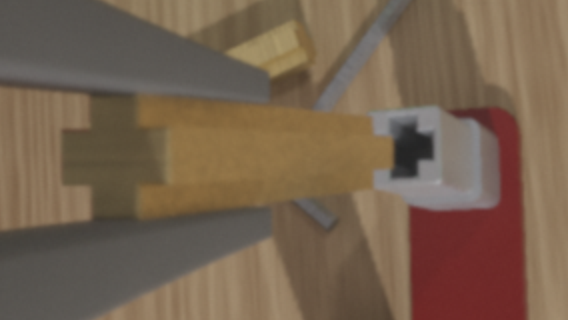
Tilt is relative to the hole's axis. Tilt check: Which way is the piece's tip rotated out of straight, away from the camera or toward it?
The tip is rotated 3° away from the camera.
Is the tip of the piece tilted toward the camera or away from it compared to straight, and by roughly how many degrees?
Away from the camera, 3°
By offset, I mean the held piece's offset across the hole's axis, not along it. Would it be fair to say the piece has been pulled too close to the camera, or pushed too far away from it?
pulled
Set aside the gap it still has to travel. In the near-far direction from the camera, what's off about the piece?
It's too near the camera.
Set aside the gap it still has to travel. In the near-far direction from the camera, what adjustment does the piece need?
Move it farther from the camera.
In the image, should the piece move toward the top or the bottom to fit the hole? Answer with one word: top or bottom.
top
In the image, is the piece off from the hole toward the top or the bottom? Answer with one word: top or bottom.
bottom
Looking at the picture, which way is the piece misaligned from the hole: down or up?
Down
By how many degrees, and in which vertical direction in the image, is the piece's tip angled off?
7° up
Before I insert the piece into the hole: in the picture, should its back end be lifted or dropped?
Lifted
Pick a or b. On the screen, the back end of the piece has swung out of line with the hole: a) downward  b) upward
a
